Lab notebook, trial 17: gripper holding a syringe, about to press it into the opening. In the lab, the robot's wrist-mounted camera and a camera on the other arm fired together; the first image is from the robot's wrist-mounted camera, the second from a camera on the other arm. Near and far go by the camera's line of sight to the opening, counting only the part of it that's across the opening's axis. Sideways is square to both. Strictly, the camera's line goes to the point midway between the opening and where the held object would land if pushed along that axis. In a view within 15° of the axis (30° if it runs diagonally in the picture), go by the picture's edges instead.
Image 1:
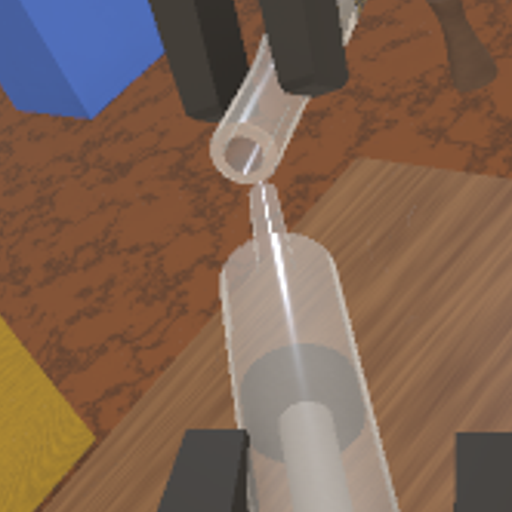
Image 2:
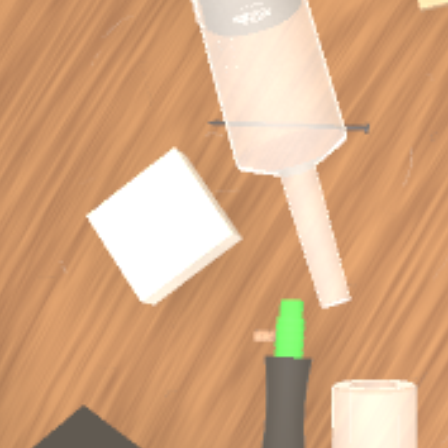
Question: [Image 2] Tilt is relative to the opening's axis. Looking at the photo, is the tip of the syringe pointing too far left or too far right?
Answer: It's pointing too far right.
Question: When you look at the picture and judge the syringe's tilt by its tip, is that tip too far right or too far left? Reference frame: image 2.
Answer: The tip is too far right.
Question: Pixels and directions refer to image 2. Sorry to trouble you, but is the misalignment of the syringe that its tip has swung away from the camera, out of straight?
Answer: No
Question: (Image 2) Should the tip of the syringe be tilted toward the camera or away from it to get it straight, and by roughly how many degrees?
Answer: Away from the camera, 10°
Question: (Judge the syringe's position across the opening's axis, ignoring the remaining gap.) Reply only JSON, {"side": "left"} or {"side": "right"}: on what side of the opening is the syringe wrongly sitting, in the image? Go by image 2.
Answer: {"side": "left"}
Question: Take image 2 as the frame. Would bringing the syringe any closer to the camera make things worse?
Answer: No
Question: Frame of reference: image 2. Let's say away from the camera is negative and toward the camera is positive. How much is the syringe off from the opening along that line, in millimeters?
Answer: -2.9 mm
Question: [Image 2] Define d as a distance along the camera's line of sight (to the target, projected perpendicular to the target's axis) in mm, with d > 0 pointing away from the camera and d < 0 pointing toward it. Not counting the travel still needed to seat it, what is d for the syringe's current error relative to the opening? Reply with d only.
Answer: 2.9
